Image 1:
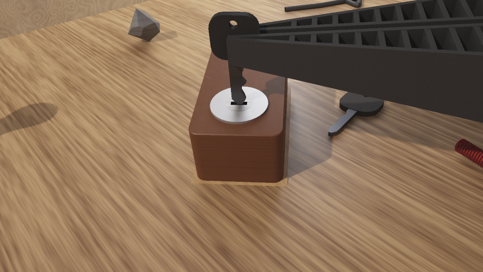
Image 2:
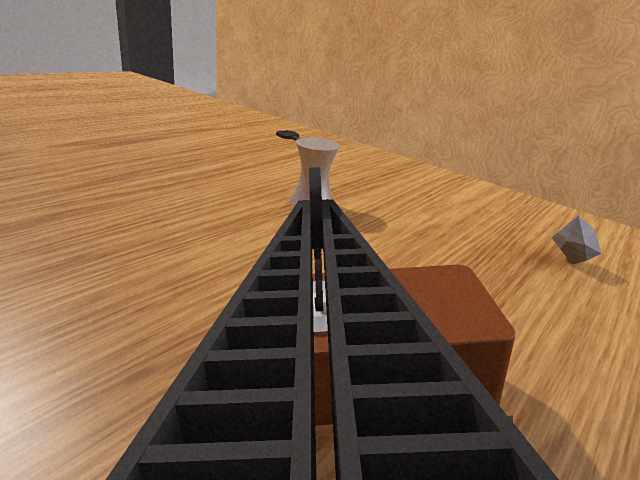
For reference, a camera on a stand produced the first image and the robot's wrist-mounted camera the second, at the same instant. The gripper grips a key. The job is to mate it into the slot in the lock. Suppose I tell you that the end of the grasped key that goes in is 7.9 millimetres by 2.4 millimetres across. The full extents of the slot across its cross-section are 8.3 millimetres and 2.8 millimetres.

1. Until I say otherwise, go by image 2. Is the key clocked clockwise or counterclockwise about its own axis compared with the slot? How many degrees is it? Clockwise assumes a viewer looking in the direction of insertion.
3° clockwise
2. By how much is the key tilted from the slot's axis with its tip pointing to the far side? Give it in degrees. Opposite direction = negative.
0
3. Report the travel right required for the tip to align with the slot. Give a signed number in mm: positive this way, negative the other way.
-0.3
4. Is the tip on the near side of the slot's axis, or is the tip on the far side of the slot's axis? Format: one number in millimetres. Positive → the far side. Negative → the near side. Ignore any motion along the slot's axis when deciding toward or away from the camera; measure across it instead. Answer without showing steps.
-0.6
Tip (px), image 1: [240, 102]
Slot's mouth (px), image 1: [238, 103]
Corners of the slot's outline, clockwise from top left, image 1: [231, 101], [247, 101], [246, 105], [230, 104]
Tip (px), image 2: [319, 304]
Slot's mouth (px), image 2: [318, 304]
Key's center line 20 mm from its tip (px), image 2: [317, 255]
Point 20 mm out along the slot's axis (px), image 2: [316, 255]
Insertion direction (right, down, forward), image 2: [0.03, 0.88, 0.47]
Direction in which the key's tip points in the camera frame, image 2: [0.03, 0.88, 0.47]
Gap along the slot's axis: 0.1 mm
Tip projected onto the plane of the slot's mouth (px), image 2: [319, 305]
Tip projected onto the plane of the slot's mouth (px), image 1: [240, 103]
